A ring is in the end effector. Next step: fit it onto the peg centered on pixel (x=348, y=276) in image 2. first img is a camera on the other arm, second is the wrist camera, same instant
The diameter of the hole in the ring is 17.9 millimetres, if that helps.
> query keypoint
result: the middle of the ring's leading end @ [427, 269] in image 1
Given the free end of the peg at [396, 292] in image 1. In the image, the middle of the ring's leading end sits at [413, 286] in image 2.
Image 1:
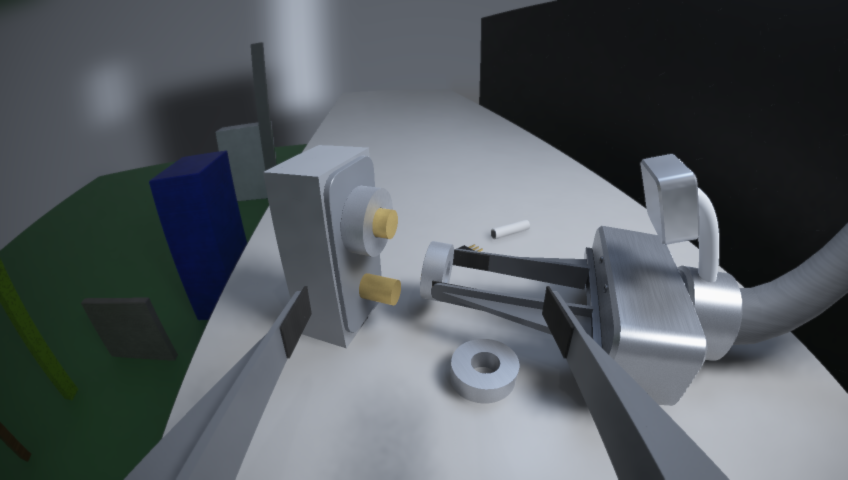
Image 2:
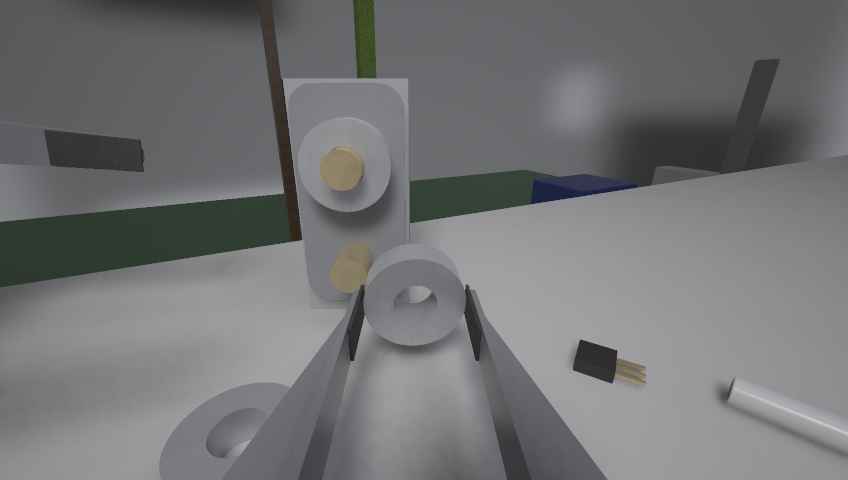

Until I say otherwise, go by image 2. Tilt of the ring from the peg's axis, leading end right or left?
left

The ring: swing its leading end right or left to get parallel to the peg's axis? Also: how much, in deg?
right, 4 degrees

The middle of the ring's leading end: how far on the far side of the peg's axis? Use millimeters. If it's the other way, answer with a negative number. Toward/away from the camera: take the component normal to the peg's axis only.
-8

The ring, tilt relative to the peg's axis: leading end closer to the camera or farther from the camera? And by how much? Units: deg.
closer, 2 degrees

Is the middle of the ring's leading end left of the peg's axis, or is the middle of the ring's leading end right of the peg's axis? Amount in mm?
right, 29 mm

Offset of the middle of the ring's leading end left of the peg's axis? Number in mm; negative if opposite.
-29
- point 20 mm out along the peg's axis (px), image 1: [425, 298]
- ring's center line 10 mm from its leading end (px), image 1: [441, 272]
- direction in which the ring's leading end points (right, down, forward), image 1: [-0.96, -0.17, 0.20]
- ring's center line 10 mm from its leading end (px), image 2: [414, 298]
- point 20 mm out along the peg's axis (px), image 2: [340, 298]
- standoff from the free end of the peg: 12 mm
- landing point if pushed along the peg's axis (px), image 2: [413, 274]
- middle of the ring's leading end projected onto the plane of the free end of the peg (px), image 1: [412, 266]

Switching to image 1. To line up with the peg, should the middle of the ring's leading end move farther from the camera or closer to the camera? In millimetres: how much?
closer, 23 mm

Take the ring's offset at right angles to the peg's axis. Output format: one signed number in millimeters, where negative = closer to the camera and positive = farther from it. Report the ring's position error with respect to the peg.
23
